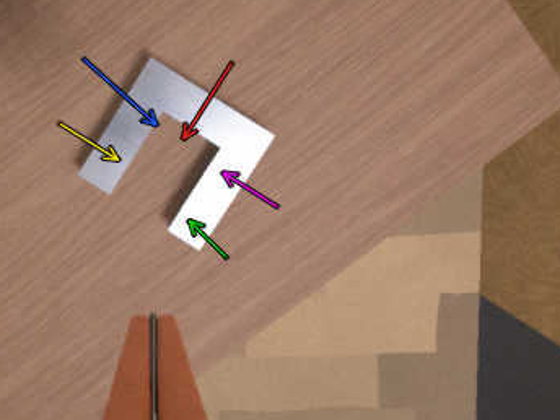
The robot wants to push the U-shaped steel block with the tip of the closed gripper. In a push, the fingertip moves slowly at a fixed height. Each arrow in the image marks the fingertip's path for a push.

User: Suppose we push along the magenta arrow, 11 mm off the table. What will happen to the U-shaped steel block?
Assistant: It slides along with almost no turn.

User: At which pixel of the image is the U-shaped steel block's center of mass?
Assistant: (180, 145)

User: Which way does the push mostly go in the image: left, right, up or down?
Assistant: left

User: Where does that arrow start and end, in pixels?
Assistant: From (277, 206) to (223, 173)
